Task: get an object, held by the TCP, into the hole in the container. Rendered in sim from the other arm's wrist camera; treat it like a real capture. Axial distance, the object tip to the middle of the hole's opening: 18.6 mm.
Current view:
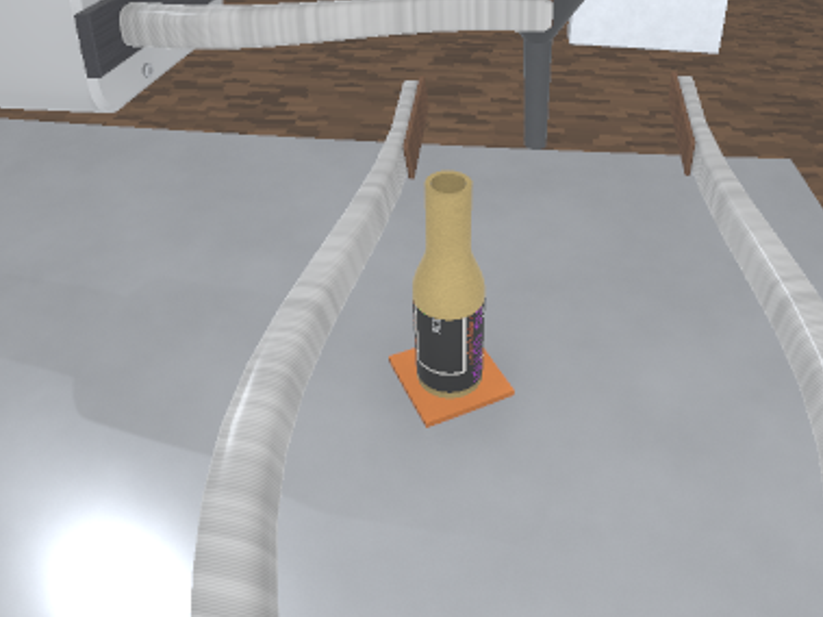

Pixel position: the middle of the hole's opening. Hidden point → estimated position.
[448, 183]
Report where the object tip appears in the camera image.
[535, 144]
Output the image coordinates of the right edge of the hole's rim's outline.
[466, 184]
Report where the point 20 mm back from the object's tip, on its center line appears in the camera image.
[536, 88]
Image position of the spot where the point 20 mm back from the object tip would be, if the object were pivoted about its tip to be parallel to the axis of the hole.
[540, 88]
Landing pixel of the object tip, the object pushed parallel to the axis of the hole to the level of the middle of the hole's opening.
[531, 192]
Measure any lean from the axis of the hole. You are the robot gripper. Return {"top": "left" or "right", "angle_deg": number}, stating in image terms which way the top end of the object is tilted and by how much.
{"top": "left", "angle_deg": 2.8}
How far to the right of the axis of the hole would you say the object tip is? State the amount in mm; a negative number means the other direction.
28.3
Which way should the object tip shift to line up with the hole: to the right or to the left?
Left
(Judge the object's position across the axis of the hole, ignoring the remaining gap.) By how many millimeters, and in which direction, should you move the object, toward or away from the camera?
3.4 mm away from the camera
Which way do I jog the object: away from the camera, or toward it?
away
